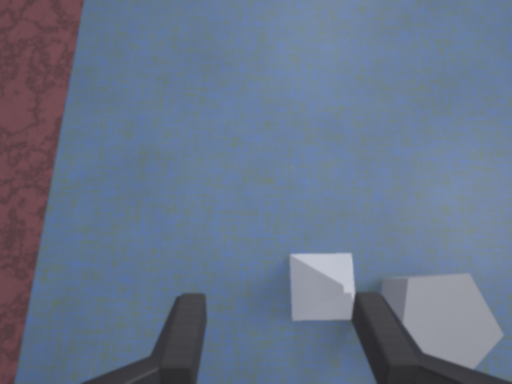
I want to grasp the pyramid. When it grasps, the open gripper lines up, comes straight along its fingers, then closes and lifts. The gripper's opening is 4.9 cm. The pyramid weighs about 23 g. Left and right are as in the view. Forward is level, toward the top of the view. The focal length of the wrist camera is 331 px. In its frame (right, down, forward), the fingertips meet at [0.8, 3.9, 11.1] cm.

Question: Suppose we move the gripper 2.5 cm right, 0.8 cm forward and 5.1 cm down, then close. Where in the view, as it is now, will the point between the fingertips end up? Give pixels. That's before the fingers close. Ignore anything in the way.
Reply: [320, 280]

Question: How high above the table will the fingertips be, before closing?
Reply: 3.2 cm

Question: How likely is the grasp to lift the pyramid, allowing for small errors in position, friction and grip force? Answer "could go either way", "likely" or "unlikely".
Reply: likely

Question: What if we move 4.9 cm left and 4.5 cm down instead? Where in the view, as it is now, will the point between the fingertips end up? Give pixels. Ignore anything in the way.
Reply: [165, 299]

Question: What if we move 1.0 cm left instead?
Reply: [249, 307]

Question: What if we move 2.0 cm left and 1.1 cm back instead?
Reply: [218, 342]

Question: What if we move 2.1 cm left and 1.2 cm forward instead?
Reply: [218, 270]
